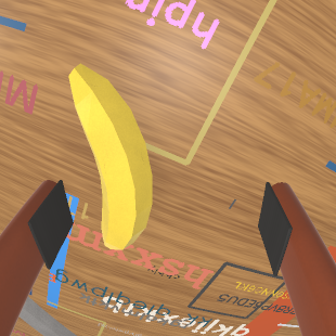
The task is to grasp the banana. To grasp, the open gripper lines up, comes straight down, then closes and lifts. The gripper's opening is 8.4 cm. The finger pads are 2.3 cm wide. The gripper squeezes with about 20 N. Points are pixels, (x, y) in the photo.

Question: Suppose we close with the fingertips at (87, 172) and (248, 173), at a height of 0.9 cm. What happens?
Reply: It's held firmly, and lifts cleanly.
